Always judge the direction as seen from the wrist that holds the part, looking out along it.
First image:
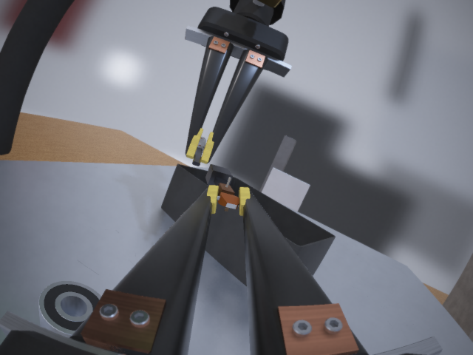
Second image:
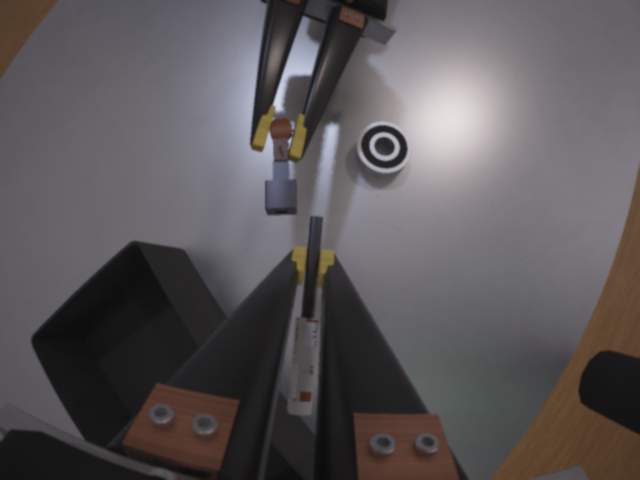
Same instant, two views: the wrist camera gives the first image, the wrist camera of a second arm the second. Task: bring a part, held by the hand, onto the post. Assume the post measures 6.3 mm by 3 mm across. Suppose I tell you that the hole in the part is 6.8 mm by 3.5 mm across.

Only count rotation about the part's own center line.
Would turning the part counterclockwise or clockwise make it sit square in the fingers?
counterclockwise

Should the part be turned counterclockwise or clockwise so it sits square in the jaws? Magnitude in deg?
counterclockwise, 17 deg
